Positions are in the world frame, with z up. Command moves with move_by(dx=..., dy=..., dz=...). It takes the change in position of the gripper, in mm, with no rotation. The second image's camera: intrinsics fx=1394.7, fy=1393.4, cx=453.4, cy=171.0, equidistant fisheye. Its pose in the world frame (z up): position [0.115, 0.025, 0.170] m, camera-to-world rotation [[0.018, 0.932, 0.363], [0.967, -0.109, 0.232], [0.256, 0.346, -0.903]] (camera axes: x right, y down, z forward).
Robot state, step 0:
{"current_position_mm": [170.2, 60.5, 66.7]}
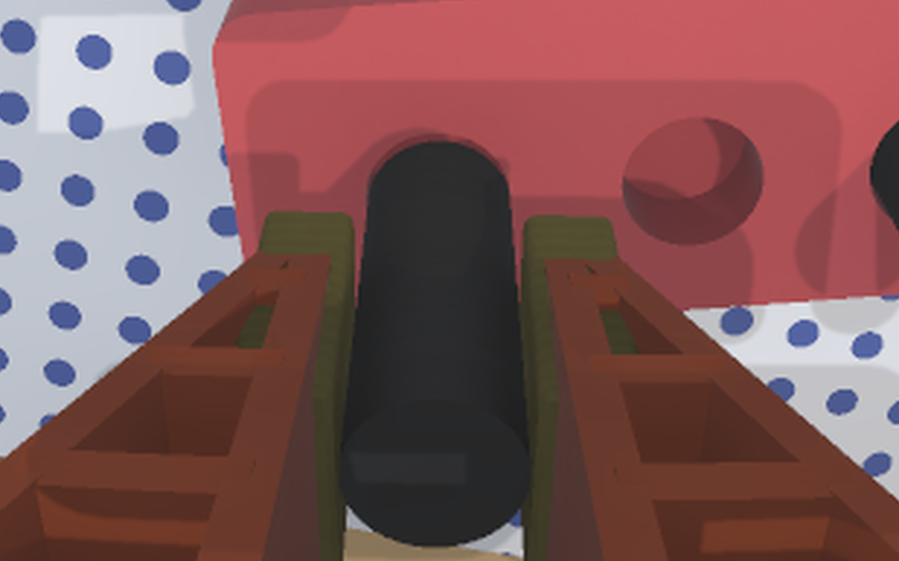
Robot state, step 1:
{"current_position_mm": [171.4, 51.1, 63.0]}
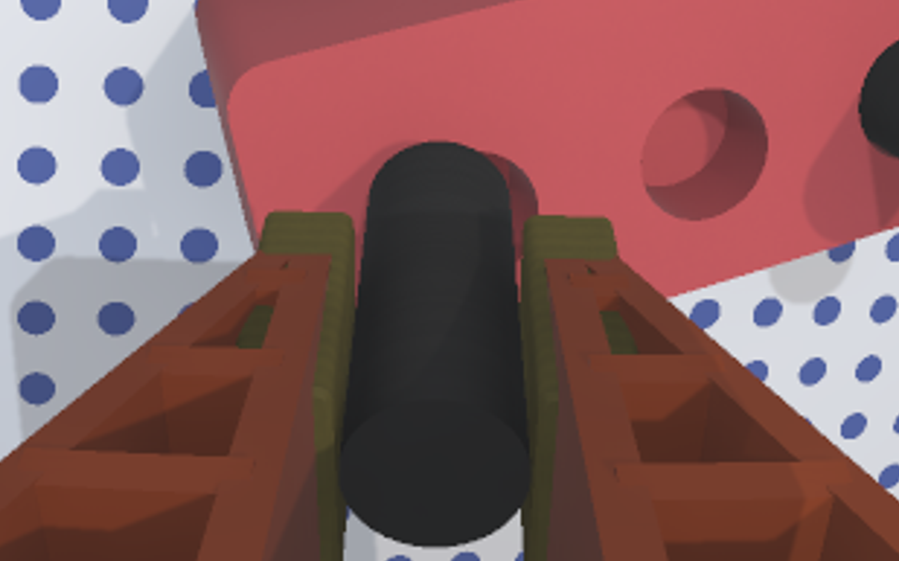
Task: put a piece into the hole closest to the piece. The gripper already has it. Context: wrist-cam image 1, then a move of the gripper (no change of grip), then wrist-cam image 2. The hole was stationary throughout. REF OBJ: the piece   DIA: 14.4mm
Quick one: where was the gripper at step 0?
[170.2, 60.5, 66.7]
